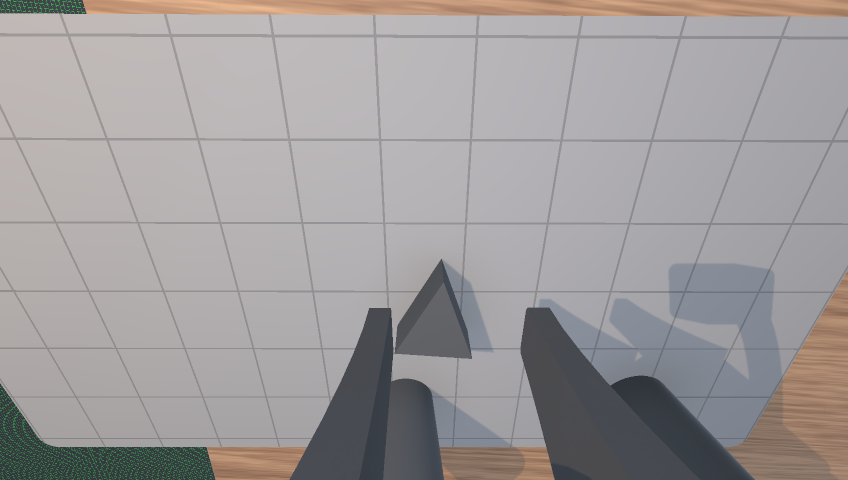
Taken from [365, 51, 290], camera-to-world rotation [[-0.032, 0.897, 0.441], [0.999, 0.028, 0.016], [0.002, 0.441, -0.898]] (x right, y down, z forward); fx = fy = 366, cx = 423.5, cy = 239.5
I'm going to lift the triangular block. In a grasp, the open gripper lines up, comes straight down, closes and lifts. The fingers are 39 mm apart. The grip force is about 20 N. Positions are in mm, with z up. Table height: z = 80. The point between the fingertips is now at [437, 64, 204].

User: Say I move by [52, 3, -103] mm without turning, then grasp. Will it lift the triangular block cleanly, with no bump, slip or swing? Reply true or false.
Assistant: true
